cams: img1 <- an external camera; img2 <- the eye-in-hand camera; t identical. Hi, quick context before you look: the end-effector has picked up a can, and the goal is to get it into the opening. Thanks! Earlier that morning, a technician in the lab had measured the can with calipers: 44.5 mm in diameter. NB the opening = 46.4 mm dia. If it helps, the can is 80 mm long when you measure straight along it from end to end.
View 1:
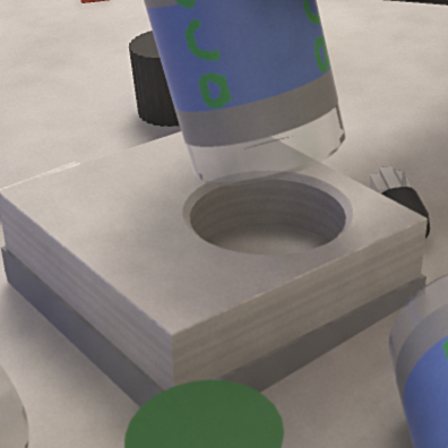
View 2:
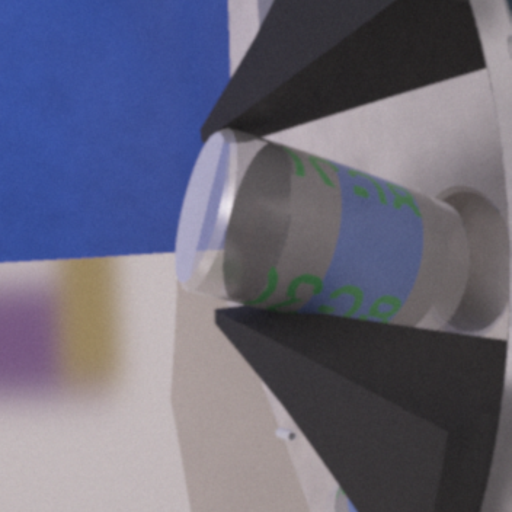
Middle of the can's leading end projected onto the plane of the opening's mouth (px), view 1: [270, 211]
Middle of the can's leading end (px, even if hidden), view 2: [426, 272]
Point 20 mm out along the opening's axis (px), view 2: [419, 269]
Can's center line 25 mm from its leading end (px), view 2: [367, 254]
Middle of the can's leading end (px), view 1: [271, 159]
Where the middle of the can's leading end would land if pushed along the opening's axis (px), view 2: [460, 266]
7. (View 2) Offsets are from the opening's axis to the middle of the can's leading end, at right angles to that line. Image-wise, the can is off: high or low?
Low
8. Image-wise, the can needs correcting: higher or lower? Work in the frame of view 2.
Higher
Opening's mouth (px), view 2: [460, 263]
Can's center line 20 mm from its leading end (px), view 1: [253, 91]
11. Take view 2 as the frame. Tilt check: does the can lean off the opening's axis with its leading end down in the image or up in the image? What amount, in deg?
18 degrees down
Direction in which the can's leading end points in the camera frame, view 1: [0.25, 0.90, 0.37]
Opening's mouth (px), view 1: [267, 209]
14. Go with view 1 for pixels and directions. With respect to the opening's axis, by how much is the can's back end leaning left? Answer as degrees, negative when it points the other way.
15
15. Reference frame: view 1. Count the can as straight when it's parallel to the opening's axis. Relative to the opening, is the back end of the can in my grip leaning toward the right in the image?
No
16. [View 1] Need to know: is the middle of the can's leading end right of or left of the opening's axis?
Right
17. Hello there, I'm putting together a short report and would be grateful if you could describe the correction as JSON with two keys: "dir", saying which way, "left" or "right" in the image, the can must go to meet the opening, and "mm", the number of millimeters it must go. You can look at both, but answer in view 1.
{"dir": "left", "mm": 0.8}
